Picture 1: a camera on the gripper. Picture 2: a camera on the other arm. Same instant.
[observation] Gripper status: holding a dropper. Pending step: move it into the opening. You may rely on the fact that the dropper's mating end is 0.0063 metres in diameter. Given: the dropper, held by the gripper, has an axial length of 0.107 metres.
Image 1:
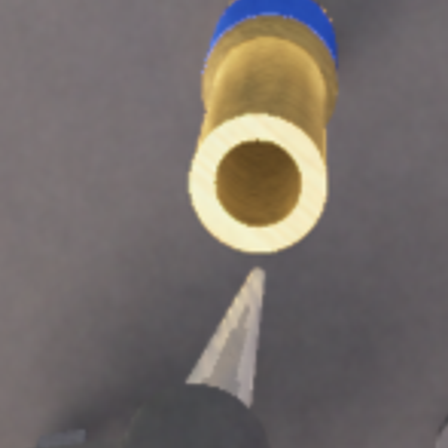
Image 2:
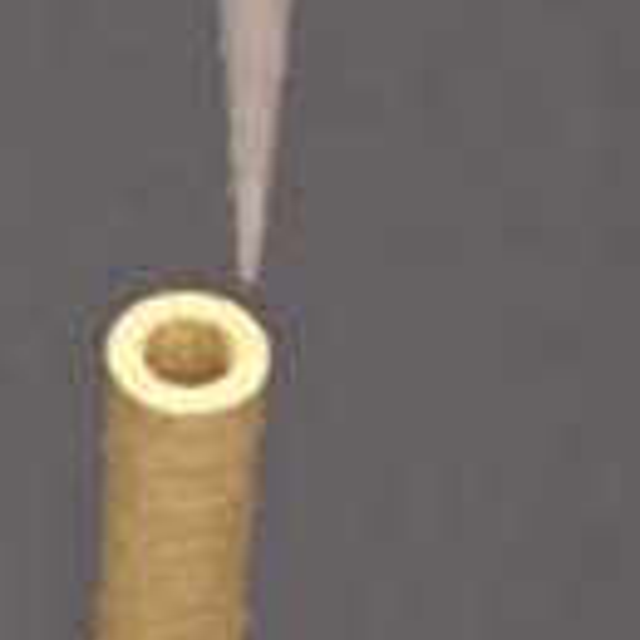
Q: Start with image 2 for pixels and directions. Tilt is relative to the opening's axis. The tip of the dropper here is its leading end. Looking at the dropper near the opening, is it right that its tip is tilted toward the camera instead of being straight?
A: No
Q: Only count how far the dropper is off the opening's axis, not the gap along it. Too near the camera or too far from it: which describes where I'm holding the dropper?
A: Too near the camera.
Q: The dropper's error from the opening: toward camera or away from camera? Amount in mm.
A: Toward camera, 2.6 mm.
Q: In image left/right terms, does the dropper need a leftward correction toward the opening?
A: Yes
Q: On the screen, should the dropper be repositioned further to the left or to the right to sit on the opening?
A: It should be repositioned further to the left.
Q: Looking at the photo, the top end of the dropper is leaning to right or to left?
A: left
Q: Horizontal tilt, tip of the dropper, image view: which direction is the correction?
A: Left
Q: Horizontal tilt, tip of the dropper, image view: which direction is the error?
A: Right
